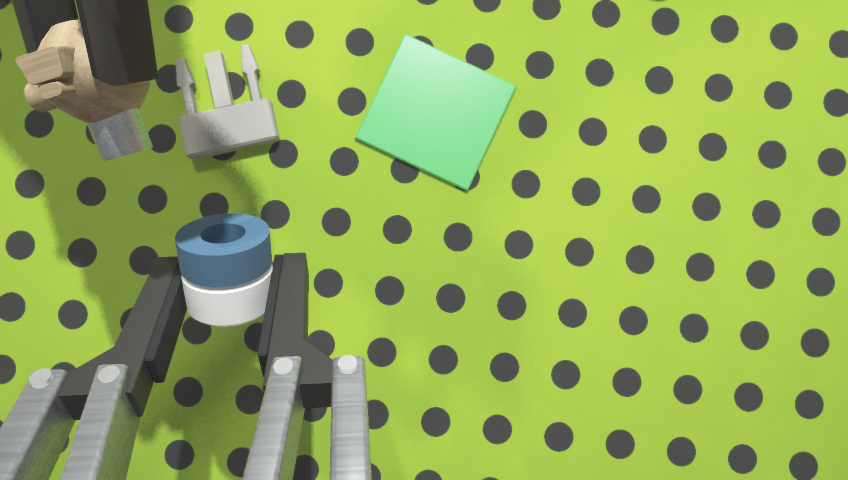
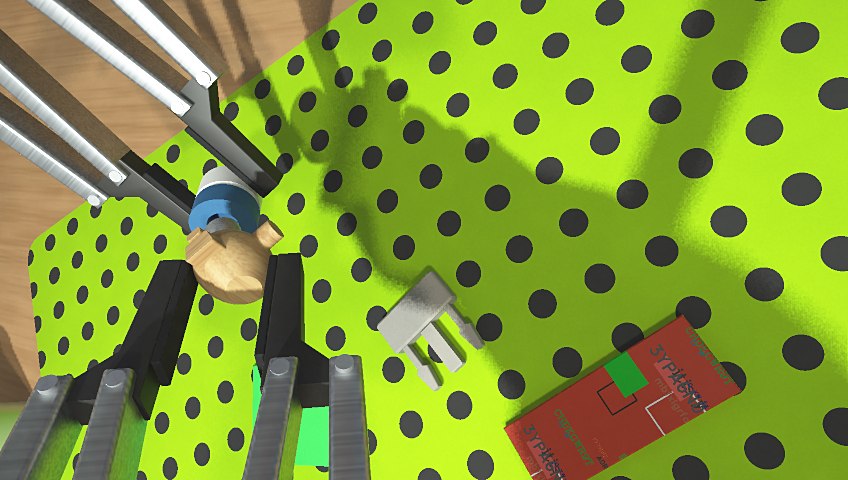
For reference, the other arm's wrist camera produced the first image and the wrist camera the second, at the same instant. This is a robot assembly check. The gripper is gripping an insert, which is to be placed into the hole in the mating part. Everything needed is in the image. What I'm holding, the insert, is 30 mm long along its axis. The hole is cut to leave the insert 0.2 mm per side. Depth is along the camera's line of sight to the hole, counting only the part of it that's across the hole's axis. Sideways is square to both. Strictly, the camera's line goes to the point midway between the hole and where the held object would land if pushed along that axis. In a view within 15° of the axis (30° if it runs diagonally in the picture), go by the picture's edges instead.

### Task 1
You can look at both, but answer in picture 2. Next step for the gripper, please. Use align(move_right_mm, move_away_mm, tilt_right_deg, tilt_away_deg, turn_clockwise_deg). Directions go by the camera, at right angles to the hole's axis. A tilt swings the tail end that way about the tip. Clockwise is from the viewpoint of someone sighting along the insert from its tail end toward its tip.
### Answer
align(-0.1, 19.2, -19, 9, 0)
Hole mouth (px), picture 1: [223, 233]
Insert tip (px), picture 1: [128, 154]
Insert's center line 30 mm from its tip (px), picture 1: [76, 25]
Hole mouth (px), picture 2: [223, 225]
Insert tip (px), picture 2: [221, 231]
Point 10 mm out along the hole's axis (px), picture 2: [218, 243]
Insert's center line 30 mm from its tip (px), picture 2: [244, 289]
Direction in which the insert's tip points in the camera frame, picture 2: [-0.45, -0.57, 0.69]
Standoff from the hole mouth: 25.4 mm
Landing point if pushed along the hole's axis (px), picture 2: [233, 186]
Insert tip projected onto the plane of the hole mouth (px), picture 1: [147, 247]
